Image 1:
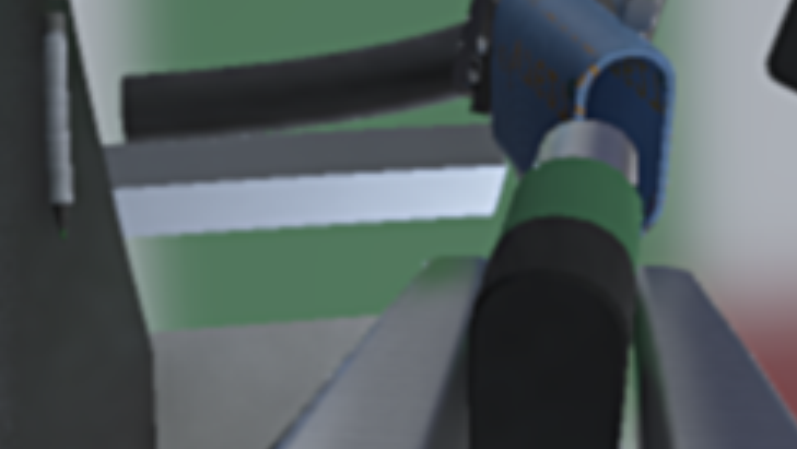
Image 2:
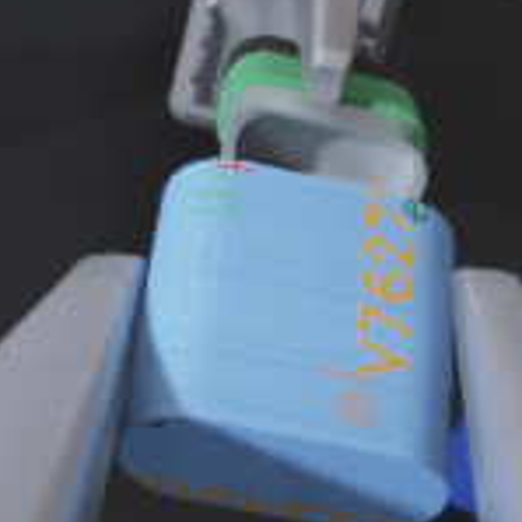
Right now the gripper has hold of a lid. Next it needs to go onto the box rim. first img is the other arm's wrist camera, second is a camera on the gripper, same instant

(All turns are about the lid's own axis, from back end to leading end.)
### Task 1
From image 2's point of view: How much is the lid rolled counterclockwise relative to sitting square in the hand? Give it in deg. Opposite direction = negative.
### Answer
-13
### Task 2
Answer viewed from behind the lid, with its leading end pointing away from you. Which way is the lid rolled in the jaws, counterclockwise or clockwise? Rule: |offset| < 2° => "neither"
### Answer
Clockwise
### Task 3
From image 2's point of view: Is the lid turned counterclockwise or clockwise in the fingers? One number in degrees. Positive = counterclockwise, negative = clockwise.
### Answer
-13
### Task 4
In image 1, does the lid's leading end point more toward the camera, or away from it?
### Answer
Toward
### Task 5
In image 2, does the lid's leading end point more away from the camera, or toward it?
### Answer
Away
